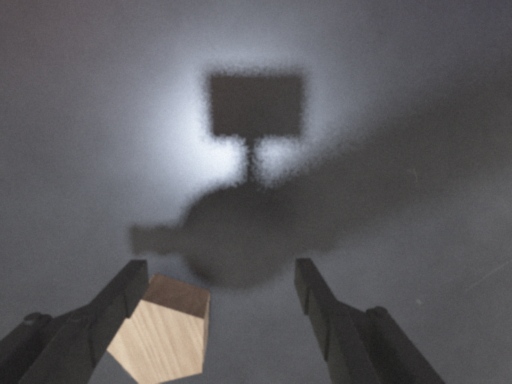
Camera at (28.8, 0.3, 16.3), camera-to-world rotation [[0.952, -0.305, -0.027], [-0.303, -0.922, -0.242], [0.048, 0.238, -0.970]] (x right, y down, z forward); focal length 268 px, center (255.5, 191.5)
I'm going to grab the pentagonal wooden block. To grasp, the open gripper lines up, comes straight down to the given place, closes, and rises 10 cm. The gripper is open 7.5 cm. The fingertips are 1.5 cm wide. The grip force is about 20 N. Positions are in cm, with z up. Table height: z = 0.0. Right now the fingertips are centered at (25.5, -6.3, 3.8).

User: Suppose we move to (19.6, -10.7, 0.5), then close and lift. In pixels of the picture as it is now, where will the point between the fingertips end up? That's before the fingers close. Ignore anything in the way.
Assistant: (165, 327)

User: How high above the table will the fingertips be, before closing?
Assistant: 0.5 cm

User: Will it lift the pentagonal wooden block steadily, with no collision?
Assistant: Yes
